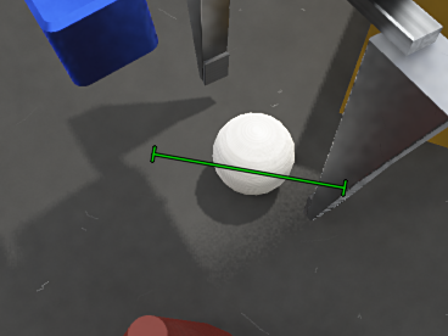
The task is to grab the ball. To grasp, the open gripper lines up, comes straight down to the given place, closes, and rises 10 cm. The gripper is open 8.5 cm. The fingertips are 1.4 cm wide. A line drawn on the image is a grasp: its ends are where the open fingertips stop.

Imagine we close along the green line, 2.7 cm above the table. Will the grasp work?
No
